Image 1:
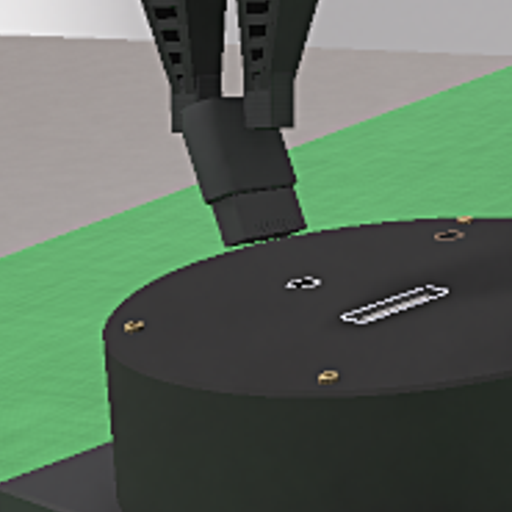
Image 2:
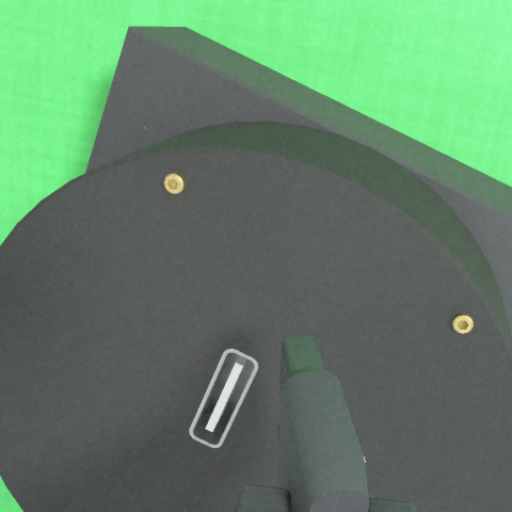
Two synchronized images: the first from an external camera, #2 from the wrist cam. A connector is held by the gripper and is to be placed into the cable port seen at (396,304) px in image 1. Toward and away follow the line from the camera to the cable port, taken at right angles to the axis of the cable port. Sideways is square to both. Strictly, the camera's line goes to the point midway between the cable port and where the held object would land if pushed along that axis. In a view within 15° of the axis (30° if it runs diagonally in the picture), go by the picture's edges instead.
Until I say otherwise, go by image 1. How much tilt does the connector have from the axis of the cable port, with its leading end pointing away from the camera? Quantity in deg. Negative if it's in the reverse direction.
-20
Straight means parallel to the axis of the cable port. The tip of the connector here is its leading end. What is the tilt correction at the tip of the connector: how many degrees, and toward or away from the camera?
20° away from the camera
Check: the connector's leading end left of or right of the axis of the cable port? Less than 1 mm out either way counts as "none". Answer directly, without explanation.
Left
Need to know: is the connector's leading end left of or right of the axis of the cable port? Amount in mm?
Left, 30 mm
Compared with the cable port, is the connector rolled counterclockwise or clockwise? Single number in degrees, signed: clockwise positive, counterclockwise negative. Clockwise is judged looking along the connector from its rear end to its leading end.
-21
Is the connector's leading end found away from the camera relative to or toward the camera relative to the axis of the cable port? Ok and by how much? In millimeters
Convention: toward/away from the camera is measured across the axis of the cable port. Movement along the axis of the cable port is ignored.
Toward, 7 mm
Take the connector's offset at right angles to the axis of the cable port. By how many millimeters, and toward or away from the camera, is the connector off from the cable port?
7 mm toward the camera.
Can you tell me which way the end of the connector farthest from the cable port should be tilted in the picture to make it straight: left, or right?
Right
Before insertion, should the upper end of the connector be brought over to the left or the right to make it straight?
right
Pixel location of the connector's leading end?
(267, 238)
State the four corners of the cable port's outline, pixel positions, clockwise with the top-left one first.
(342, 317), (427, 287), (447, 291), (363, 321)
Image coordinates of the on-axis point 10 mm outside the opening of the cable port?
(393, 266)
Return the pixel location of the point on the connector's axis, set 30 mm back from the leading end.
(230, 124)
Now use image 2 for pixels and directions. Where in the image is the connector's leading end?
(296, 390)
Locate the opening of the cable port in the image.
(222, 400)
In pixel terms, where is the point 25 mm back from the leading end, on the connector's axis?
(320, 491)
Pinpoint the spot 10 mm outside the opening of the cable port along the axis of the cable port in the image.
(209, 423)
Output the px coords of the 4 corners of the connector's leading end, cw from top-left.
(281, 337), (317, 334), (309, 437), (277, 441)
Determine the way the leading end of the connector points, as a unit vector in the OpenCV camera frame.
[-0.22, -0.51, 0.83]
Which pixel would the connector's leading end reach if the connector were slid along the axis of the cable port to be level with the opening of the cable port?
(315, 339)
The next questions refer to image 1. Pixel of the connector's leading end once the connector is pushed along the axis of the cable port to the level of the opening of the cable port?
(273, 325)
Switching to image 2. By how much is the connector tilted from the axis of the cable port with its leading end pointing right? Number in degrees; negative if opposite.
-24
